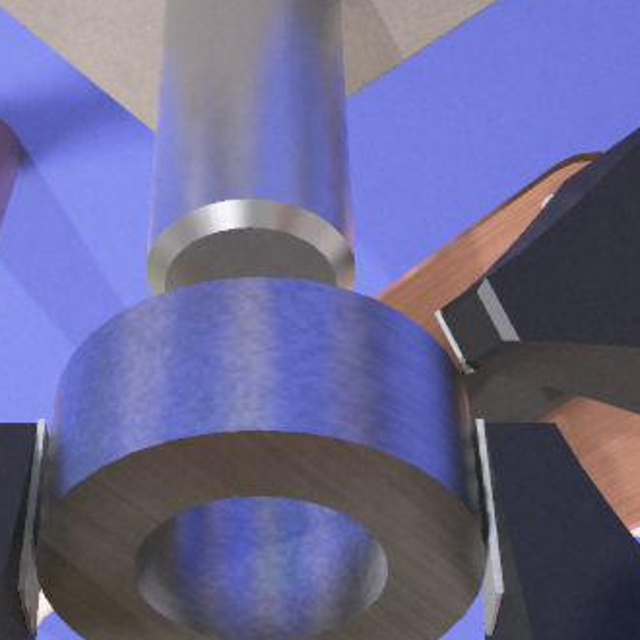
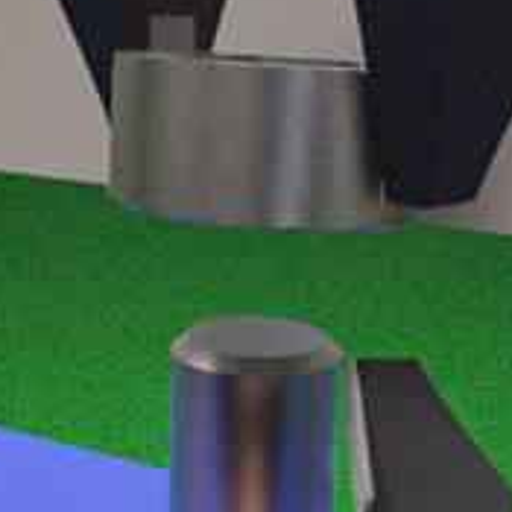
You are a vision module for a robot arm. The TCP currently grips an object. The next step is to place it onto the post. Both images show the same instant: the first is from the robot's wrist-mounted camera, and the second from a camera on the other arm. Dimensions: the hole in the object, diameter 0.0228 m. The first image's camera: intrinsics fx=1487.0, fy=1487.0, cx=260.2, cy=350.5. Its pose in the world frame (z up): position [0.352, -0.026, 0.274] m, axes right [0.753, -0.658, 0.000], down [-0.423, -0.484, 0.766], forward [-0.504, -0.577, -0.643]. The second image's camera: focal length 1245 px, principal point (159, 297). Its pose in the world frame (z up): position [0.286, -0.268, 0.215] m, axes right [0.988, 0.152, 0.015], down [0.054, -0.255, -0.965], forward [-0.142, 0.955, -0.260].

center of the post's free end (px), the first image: (250, 288)
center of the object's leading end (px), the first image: (261, 422)
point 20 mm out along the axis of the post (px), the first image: (249, 441)
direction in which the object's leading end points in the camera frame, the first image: [0.00, -0.73, 0.68]
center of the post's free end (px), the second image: (256, 335)
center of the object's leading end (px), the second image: (267, 202)
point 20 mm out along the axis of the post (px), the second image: (261, 183)
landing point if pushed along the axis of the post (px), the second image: (262, 337)
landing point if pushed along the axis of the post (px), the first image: (261, 288)

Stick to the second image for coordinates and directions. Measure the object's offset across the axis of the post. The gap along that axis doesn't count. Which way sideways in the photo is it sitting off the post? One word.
right

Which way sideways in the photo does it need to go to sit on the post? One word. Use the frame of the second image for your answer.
left

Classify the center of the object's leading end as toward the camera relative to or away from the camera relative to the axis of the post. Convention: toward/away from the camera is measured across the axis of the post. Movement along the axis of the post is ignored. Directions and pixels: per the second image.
toward

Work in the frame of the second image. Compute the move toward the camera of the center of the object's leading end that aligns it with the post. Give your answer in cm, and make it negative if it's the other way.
-0.07

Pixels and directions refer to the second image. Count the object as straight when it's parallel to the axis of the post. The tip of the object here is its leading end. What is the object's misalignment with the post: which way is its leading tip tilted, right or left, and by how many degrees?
Left, 1.8 degrees

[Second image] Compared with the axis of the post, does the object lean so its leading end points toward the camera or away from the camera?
toward

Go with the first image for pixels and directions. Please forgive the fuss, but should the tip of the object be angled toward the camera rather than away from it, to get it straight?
Yes

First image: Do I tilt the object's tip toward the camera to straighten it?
Yes.
